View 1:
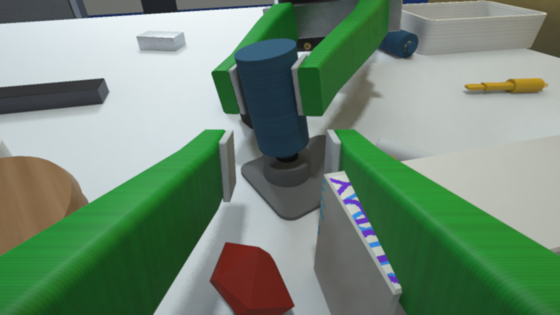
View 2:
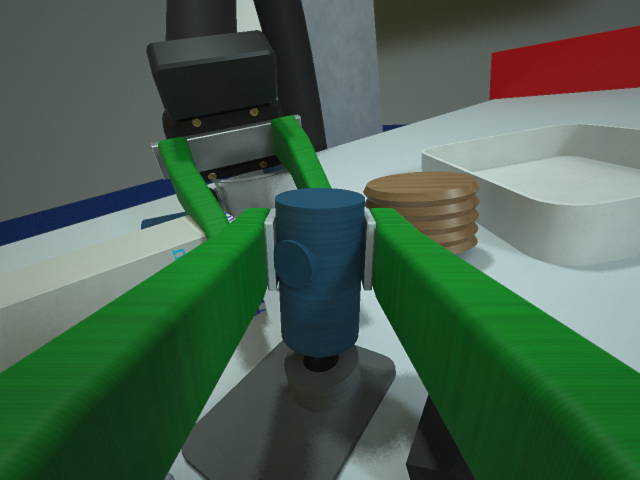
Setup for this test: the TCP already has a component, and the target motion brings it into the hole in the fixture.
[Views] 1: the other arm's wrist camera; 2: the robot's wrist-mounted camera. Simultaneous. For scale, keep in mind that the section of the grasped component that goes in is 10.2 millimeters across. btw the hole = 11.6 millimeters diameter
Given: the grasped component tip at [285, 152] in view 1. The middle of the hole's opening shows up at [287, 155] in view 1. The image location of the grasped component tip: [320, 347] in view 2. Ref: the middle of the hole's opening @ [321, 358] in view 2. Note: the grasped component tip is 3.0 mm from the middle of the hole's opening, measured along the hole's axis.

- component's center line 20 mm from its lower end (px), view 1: [278, 115]
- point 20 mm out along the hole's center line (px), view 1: [287, 119]
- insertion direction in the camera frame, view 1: [0.01, 0.81, 0.59]
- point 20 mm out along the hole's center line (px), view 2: [310, 307]
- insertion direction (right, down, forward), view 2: [0.15, 0.90, 0.41]
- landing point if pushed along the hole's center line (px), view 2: [321, 354]
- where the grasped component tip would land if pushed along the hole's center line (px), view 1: [285, 157]

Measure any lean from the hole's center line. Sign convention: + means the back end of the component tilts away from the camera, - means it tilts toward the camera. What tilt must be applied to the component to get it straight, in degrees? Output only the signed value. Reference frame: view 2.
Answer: -3

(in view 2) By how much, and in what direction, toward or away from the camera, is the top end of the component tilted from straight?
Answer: 3° away from the camera

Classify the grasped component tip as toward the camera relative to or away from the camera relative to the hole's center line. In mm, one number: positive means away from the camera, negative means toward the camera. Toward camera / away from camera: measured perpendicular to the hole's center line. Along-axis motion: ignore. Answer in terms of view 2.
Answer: 1

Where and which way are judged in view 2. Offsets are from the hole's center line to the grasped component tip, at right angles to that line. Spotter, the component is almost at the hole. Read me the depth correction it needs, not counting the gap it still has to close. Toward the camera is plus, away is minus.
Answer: +1 mm

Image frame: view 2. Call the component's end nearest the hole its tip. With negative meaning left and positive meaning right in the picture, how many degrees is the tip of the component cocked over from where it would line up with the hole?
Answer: -9°

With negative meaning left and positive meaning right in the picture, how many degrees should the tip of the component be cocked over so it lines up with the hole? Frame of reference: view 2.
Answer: 9°

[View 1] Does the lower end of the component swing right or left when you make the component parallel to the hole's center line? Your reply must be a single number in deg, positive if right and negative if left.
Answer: -10

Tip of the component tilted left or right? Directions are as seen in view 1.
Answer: Right
